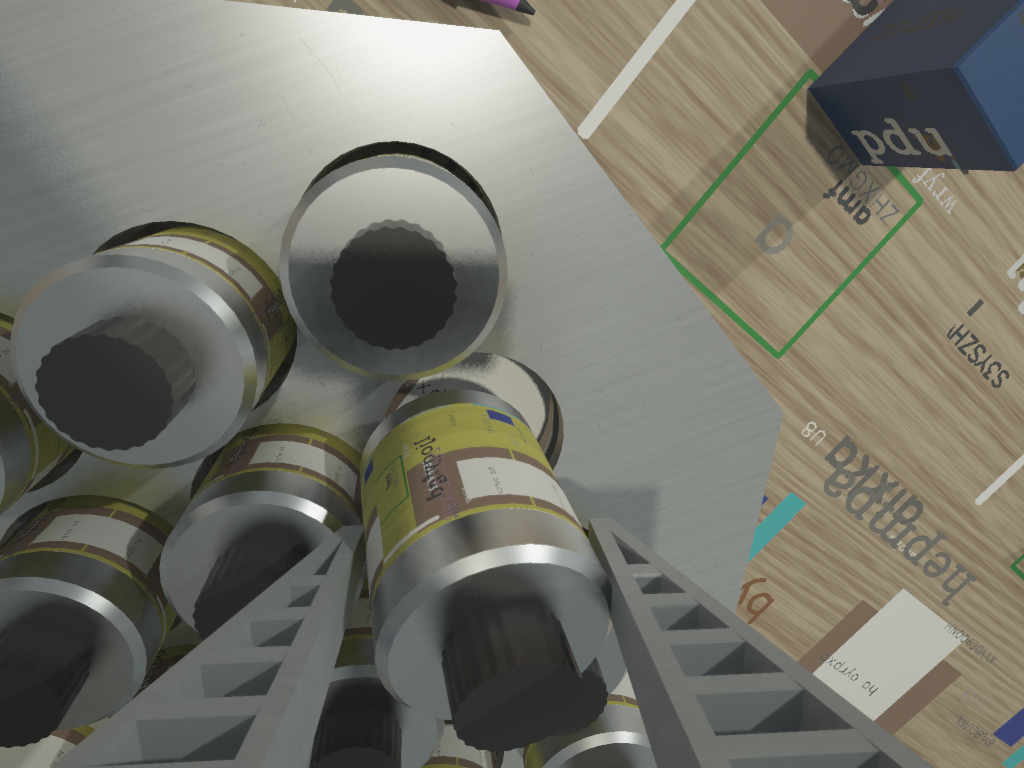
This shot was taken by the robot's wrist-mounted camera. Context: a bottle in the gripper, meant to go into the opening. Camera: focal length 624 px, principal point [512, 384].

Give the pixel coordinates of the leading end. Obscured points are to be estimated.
[449, 462]
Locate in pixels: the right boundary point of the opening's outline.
[563, 424]
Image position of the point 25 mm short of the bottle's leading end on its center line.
[468, 528]
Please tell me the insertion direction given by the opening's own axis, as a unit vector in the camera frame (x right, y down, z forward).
[-0.14, -0.35, 0.93]
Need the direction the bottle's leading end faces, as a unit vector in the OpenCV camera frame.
[-0.25, -0.48, 0.84]
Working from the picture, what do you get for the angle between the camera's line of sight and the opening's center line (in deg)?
26 degrees
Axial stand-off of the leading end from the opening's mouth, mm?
12.9 mm
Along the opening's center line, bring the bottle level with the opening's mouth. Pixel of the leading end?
[446, 440]
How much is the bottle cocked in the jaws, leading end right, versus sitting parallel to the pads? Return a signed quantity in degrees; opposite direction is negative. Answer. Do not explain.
-12
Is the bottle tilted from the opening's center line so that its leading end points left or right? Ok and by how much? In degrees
Left, 6 degrees
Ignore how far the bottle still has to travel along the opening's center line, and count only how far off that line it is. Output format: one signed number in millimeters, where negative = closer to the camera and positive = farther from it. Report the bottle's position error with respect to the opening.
-1.1
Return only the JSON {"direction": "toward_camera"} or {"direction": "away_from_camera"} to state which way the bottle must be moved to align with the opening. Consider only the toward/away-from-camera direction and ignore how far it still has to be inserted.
{"direction": "away_from_camera"}
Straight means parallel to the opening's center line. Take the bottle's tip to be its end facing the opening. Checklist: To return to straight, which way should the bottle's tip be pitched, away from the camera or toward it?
The tip should be pitched 9° away from the camera.
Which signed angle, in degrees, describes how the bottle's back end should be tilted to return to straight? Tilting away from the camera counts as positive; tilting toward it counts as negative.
-9°
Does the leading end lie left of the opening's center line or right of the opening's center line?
Left
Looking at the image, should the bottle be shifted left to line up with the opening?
No
